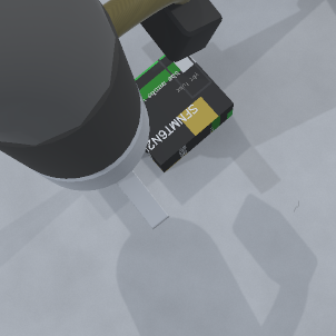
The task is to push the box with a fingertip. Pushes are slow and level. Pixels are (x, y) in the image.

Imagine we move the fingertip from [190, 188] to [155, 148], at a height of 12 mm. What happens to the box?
It slides, and turns clockwise by about 20° (seen from above).
